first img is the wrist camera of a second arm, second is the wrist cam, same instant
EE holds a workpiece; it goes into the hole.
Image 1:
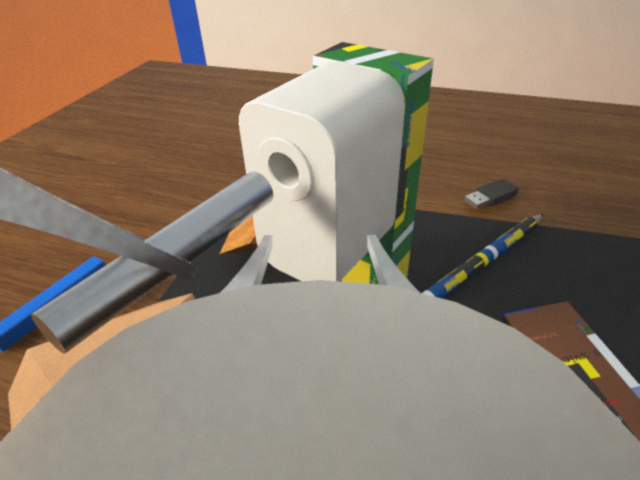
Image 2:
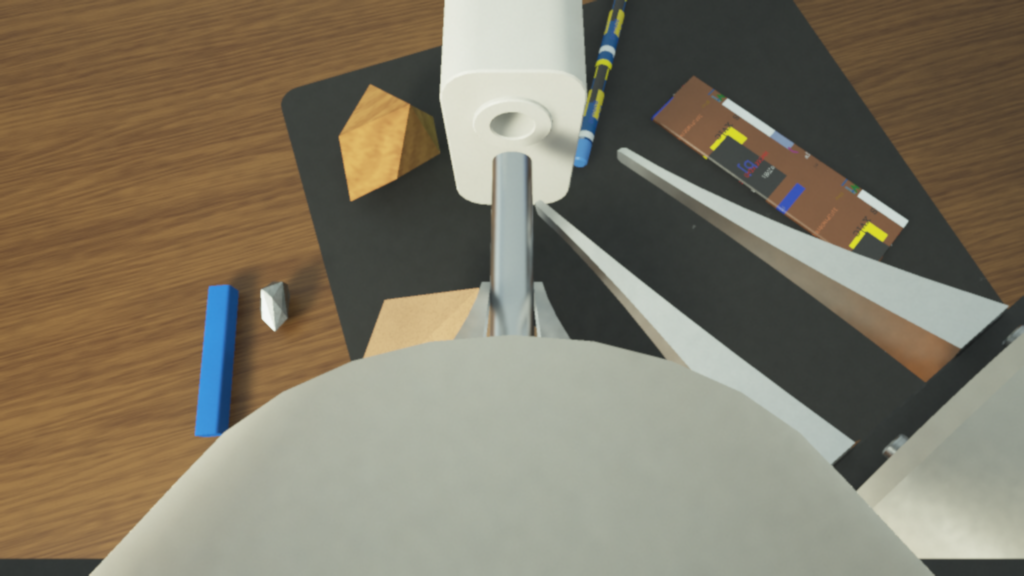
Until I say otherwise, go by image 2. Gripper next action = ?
It's lined up and straight, so slide it straight in.
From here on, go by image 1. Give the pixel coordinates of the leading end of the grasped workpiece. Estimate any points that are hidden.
(259, 187)
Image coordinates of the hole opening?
(283, 170)
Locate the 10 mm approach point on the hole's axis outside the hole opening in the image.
(264, 183)
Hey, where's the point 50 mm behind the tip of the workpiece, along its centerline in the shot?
(137, 272)
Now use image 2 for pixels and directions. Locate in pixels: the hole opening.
(512, 126)
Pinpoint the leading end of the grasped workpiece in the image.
(512, 162)
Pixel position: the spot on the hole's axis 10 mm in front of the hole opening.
(512, 154)
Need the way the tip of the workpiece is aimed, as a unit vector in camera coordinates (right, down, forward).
[0.00, -0.94, 0.33]
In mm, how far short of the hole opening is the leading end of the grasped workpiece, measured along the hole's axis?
12.7 mm
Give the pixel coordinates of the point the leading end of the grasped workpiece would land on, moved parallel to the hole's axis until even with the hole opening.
(512, 127)
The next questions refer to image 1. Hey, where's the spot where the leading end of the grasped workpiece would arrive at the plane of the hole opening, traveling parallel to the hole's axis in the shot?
(283, 171)
